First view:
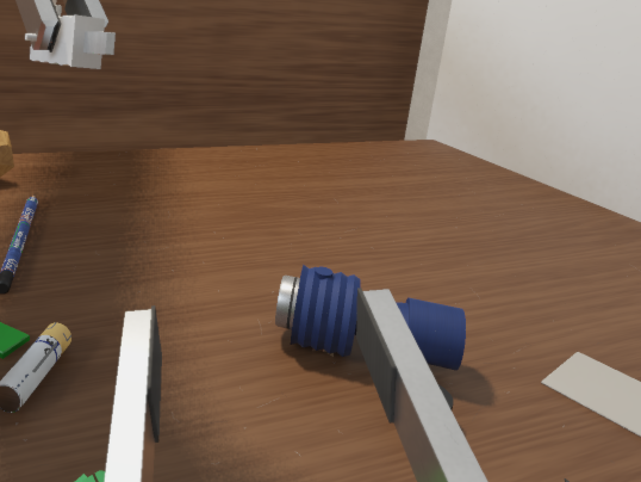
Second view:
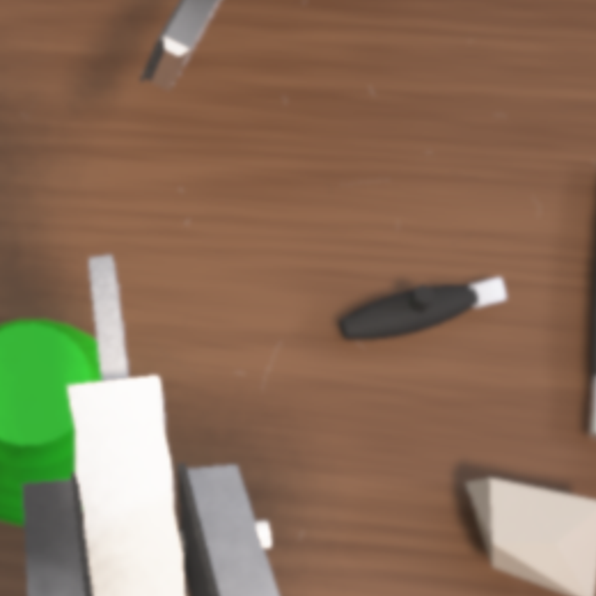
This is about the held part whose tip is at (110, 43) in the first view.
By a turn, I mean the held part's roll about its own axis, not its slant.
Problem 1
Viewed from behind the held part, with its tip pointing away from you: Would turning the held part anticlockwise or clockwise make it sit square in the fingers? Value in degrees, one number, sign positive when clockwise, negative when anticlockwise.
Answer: 6.0
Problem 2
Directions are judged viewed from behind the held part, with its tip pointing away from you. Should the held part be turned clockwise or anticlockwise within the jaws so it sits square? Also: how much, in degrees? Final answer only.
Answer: clockwise, 6.0 deg
